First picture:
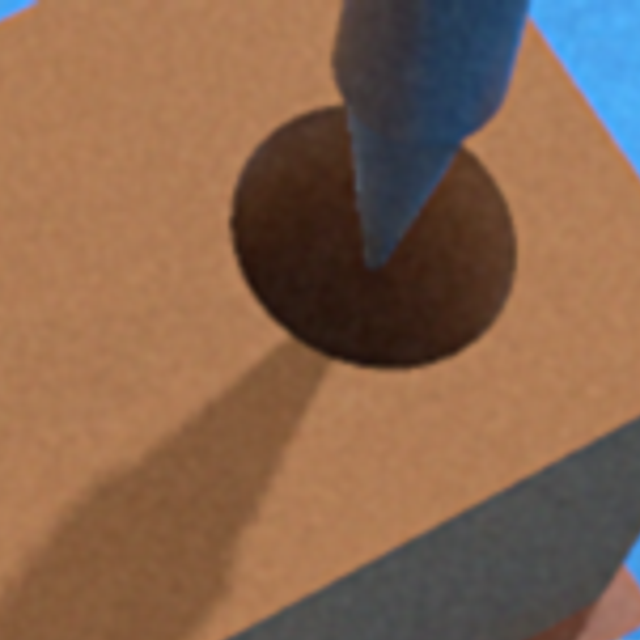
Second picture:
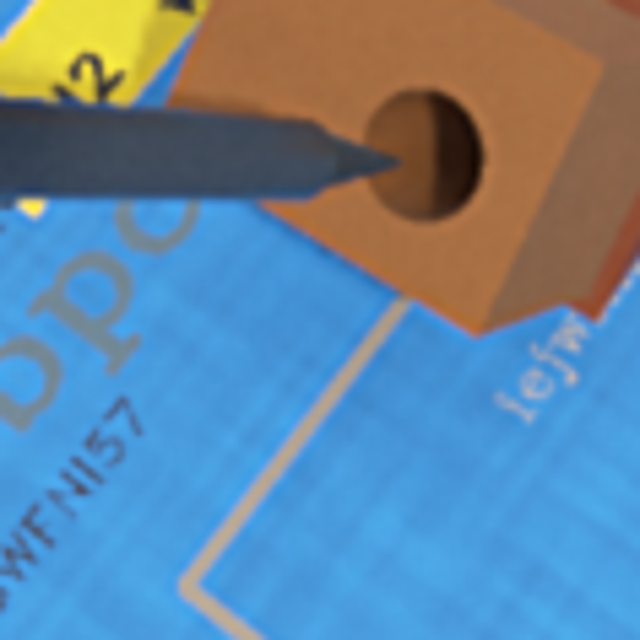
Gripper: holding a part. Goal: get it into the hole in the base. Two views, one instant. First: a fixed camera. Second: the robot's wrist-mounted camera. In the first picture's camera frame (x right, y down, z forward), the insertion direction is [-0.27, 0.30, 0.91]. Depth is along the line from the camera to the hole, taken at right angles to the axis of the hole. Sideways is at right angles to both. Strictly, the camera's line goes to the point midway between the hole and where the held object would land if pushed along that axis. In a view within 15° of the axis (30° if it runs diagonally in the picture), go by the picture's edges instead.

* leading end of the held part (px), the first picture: [374, 262]
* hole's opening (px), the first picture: [374, 236]
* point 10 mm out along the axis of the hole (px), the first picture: [418, 146]
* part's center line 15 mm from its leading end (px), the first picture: [407, 121]
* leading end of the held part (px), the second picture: [399, 163]
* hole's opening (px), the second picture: [422, 155]
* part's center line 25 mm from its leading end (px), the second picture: [275, 158]
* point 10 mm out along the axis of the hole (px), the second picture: [380, 162]
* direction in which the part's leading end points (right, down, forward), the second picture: [0.44, 0.10, 0.89]
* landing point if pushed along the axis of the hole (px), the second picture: [405, 162]
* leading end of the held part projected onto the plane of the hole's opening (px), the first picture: [368, 274]
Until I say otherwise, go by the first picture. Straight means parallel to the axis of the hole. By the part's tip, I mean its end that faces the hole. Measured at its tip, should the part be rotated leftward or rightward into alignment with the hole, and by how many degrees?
Leftward, 6°
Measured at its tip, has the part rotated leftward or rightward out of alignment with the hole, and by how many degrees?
Rightward, 6°
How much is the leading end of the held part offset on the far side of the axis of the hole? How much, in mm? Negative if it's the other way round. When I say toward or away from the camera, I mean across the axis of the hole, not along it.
-2
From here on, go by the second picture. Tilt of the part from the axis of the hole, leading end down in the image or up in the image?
down
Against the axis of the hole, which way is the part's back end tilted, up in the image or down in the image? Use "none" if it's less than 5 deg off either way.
up
